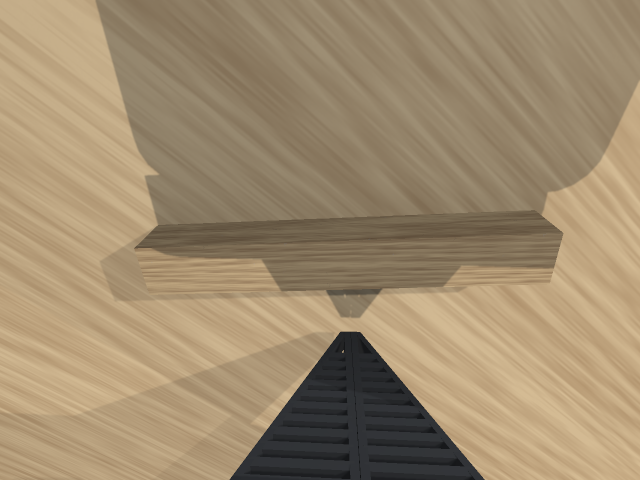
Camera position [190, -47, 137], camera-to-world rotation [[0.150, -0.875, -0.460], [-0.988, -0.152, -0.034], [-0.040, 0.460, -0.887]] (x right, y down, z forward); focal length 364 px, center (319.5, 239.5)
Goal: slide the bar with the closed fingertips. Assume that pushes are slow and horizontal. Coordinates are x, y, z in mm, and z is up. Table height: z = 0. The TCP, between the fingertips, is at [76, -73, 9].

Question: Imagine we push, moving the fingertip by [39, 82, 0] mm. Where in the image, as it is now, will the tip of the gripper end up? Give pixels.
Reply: [166, 236]

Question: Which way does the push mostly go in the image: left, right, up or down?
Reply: left

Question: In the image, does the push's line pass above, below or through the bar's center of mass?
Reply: Below it

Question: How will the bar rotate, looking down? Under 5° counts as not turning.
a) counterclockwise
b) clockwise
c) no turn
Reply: b
